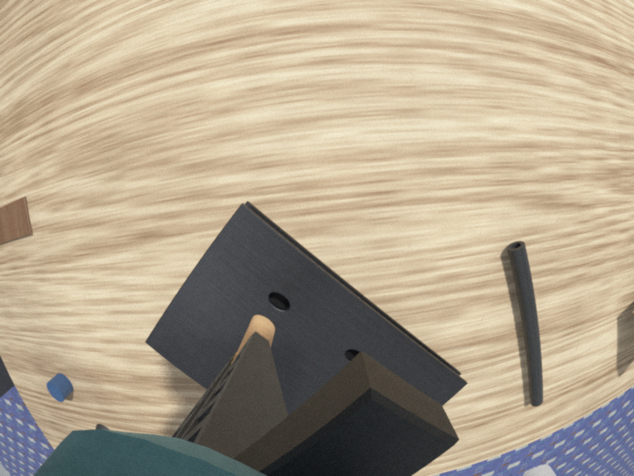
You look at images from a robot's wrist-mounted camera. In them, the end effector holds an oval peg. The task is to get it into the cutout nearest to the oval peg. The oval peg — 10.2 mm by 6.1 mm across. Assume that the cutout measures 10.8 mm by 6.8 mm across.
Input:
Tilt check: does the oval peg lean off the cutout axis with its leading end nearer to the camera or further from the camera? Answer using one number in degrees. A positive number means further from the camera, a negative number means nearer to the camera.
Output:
+1
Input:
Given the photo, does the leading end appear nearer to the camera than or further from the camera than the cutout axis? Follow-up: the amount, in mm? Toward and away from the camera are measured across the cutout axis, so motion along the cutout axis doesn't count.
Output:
Further, 1.7 mm
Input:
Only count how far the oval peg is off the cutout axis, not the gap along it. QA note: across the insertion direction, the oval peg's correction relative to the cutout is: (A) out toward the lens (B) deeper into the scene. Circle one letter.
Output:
A
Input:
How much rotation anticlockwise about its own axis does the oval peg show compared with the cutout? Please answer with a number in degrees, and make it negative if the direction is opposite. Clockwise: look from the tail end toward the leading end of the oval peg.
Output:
0
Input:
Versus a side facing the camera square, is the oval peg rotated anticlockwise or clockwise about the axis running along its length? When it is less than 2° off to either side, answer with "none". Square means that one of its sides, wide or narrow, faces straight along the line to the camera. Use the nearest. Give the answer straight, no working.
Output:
Clockwise
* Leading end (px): [263, 324]
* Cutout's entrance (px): [279, 301]
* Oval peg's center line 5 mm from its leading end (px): [261, 330]
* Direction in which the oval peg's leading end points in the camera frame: [0.00, -0.19, 0.98]
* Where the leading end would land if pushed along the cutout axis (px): [270, 302]
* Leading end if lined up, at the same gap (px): [272, 323]
